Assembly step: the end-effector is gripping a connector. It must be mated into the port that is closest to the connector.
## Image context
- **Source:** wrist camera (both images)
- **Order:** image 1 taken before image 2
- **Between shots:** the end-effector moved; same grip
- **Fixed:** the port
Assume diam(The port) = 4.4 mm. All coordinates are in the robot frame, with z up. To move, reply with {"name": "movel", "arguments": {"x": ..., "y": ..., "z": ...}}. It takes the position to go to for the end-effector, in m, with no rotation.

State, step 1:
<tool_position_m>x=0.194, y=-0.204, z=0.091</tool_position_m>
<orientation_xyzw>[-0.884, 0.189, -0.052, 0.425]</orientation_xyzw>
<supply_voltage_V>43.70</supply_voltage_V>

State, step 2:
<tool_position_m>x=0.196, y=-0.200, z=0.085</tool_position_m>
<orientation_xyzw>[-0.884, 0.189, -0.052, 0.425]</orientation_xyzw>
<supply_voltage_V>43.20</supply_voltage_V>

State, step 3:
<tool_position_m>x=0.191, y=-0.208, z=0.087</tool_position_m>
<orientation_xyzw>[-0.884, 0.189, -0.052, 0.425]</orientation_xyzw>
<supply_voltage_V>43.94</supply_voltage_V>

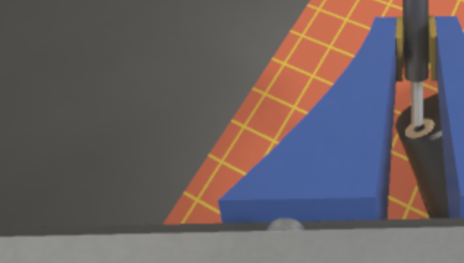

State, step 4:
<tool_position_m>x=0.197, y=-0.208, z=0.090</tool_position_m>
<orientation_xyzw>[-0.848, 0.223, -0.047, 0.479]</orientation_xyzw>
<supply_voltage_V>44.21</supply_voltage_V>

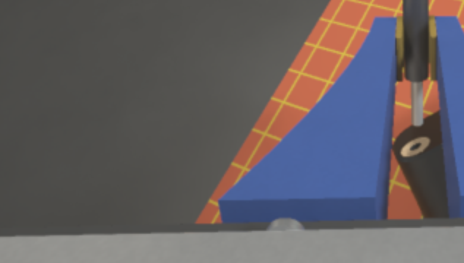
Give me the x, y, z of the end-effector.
x=0.197, y=-0.208, z=0.090

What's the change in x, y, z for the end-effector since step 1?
x=0.003, y=-0.004, z=-0.001

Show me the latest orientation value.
[-0.848, 0.223, -0.047, 0.479]

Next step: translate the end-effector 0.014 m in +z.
{"name": "movel", "arguments": {"x": 0.197, "y": -0.208, "z": 0.104}}
